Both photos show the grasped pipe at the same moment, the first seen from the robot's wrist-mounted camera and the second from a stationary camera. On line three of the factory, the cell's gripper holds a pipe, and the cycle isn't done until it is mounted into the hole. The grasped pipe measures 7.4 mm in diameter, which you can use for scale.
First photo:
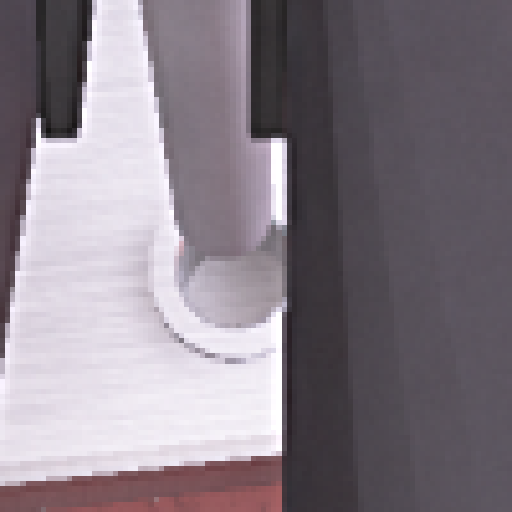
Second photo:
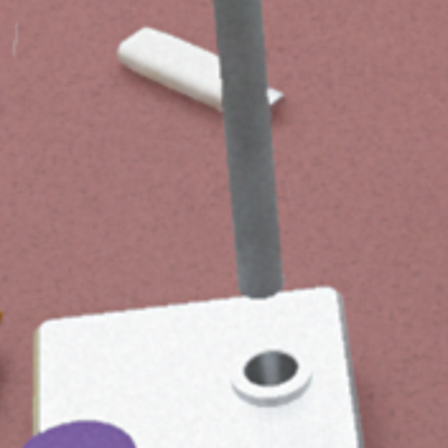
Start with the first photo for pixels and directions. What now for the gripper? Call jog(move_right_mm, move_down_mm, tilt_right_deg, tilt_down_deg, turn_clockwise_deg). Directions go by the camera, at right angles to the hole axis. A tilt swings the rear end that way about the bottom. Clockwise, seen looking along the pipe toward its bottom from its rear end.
jog(0.5, 0.5, 0, 0, 0)
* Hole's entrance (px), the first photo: [235, 266]
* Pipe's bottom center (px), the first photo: [223, 207]
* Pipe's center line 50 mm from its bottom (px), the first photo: [204, 15]
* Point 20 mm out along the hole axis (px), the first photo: [229, 207]
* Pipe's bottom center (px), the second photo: [261, 286]
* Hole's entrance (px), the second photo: [271, 368]
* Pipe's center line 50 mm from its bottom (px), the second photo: [239, 33]
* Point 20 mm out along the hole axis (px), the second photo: [263, 274]
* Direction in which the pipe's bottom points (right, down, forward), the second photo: [-0.01, 0.87, 0.49]
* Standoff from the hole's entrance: 18.1 mm
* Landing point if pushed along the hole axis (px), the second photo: [268, 370]
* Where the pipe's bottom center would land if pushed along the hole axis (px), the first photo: [230, 260]
